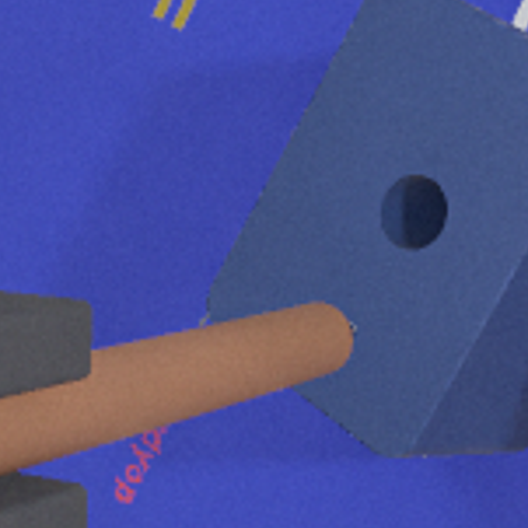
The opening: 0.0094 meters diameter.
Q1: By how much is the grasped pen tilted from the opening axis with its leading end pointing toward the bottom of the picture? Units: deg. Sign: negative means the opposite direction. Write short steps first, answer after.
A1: Leading end at (353, 329)
50 mm back along its center line: (151, 383)
If it were straight, that would be at (99, 302)
The difference has a component of 68.4 px toward the bottom of the picture
At about 10.16 px/mm, that's 68.4 / 10.16 = 6.7 mm
Its rear end leans asin(6.7 / 50) = 8° that way, so its leading end points toward the top of the picture
So: -8
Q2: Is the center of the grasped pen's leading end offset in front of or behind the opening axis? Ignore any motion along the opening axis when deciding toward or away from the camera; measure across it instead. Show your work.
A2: Leading end at (353, 329), opening at (413, 212)
Gap along the axis ≈ 0.2 mm
Pushed straight in, it lands at (354, 329)
Its miss has a component of 38.7 px away from the viewer
Scale that way ≈ 7.03 px/mm
Offset = 38.7 / 7.03 = 5.5 mm
So: Behind
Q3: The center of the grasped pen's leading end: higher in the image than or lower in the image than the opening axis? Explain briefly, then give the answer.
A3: Leading end at (353, 329), opening at (413, 212)
Gap along the axis ≈ 0.2 mm
Pushed straight in, it lands at (354, 329)
Its miss has a component of 125.1 px toward the bottom of the picture
Scale that way ≈ 8.11 px/mm
Offset = 125.1 / 8.11 = 15.4 mm
So: Lower
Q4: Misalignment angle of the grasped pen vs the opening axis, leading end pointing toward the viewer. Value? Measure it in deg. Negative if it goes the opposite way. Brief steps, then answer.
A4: Leading end at (353, 329)
50 mm back along its center line: (151, 383)
If it were straight, that would be at (99, 302)
The difference has a component of 58.7 px toward the viewer
At about 8.06 px/mm, that's 58.7 / 8.06 = 7.3 mm
Its rear end leans asin(7.3 / 50) = 8° that way, so its leading end points away from the viewer
So: -8
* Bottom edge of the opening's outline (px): (407, 250)
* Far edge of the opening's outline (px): (380, 207)
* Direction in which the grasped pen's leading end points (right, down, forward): [0.51, 0.00, 0.86]
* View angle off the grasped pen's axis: 24°
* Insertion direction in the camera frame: [0.61, 0.15, 0.77]
